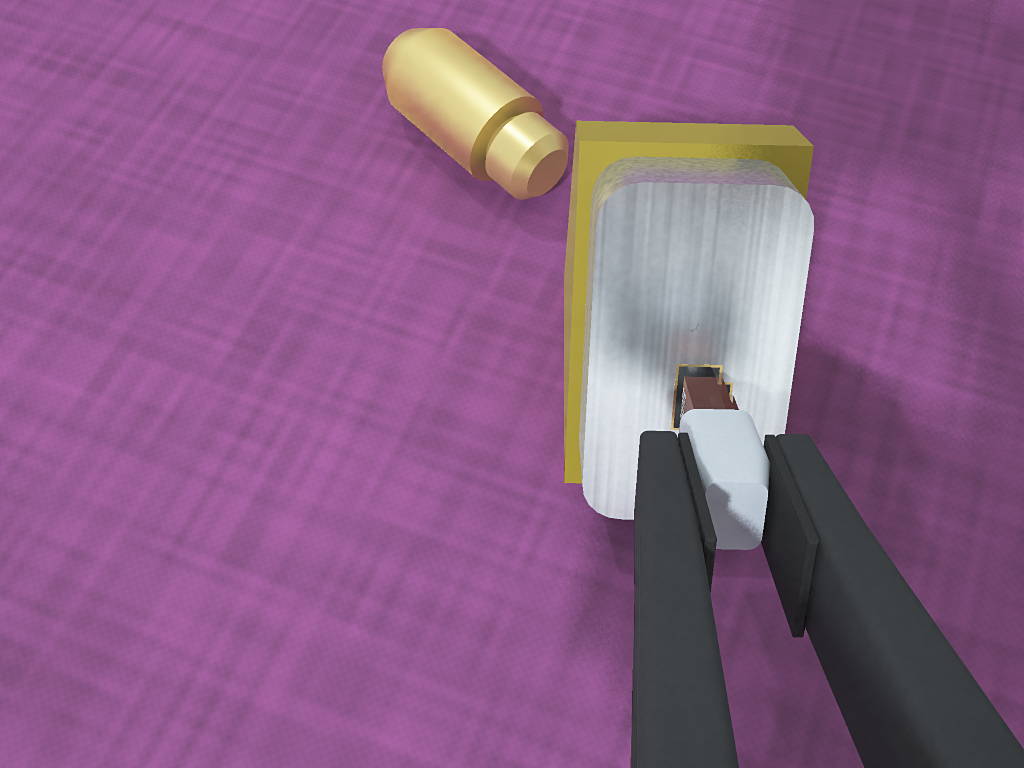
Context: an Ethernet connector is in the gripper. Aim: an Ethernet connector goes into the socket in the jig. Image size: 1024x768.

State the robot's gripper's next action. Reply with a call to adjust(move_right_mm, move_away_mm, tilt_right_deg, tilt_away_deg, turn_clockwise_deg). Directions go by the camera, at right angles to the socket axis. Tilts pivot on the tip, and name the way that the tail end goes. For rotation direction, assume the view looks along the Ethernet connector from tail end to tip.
adjust(-0.2, 0.1, 0, 0, 0)
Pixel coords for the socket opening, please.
(696, 397)
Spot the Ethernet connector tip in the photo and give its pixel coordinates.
(700, 406)
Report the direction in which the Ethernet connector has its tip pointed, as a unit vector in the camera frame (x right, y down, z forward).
[0.02, -0.43, 0.90]
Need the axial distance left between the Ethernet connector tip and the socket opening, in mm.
4 mm
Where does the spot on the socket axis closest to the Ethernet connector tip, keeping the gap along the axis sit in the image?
(699, 407)
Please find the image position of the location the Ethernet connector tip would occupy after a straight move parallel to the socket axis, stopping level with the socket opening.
(697, 397)
